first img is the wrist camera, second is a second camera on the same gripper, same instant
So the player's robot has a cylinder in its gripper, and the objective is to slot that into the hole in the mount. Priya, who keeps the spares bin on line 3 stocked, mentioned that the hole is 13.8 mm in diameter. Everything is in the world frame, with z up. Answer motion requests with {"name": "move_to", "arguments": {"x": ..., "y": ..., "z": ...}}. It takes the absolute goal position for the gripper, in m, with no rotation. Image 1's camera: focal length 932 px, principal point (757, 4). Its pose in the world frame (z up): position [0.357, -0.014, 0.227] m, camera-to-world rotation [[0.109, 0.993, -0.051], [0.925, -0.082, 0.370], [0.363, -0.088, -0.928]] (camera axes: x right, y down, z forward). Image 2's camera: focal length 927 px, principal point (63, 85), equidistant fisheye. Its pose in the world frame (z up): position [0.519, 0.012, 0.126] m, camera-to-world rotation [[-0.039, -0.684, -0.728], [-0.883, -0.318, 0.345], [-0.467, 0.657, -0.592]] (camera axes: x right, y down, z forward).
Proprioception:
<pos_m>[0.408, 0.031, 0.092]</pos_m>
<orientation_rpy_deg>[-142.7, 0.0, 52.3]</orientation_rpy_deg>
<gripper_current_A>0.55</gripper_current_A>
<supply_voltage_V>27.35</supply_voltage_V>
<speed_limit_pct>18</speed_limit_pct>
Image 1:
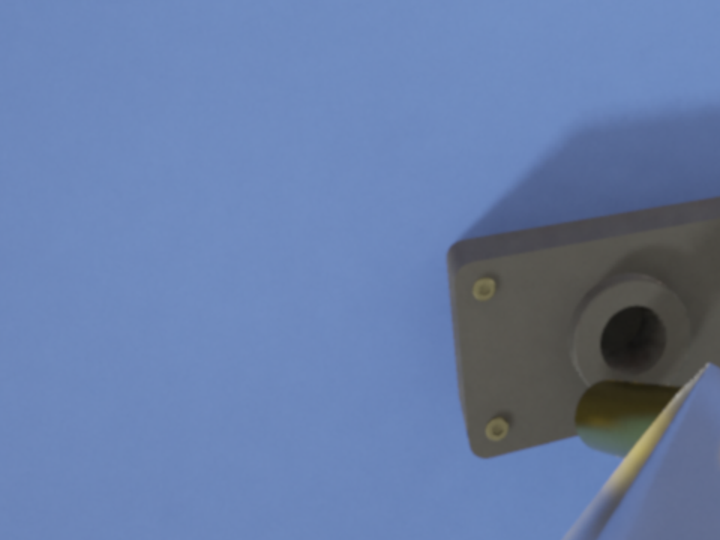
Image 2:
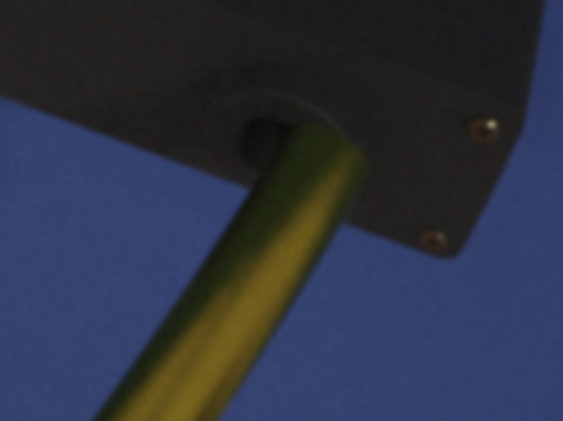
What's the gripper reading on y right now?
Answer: 0.031 m
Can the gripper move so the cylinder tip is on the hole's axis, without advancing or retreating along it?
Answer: {"name": "move_to", "arguments": {"x": 0.397, "y": 0.039, "z": 0.092}}
